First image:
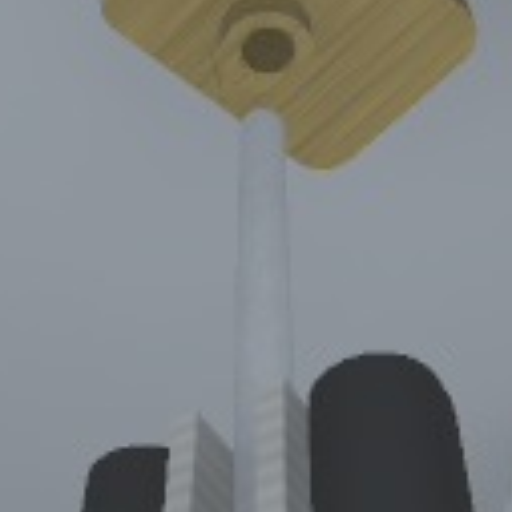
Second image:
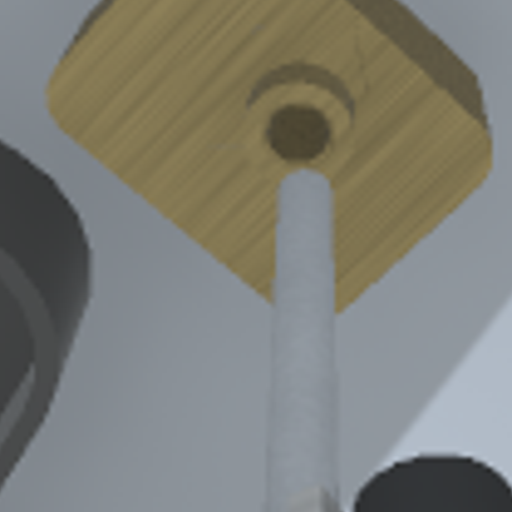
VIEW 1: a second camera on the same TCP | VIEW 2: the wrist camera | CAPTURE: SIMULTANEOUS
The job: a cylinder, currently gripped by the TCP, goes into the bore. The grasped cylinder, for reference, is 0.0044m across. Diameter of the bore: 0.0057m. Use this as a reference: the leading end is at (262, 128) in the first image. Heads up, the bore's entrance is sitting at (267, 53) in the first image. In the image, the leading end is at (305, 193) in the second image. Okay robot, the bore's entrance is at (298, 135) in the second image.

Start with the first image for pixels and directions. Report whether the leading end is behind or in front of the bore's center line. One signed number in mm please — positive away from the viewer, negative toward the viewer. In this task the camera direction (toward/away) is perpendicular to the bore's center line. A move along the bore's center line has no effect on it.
+0.5
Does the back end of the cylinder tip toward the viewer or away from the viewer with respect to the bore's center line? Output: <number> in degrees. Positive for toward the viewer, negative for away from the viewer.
+4
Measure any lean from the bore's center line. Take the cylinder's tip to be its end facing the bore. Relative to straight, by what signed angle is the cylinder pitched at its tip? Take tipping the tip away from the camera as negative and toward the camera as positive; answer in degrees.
-4°
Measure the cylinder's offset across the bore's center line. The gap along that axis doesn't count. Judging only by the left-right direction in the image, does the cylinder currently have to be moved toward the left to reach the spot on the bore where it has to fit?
No
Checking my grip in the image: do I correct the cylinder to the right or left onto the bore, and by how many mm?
Right, 1.3 mm
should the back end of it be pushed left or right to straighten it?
right
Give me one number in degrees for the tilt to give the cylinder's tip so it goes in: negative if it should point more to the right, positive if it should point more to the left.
+2°
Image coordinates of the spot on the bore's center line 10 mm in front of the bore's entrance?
(272, 104)
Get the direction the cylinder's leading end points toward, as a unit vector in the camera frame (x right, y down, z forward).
[-0.01, -0.53, 0.85]
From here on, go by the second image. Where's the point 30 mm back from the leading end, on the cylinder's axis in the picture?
(302, 433)
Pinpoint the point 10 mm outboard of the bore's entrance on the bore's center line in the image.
(292, 183)
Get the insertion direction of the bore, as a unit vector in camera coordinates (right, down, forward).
[0.05, -0.44, 0.90]
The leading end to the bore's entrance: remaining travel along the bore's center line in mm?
13.3 mm
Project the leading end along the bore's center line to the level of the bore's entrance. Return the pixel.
(311, 129)
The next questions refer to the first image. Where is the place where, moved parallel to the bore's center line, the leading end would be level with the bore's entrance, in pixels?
(256, 58)
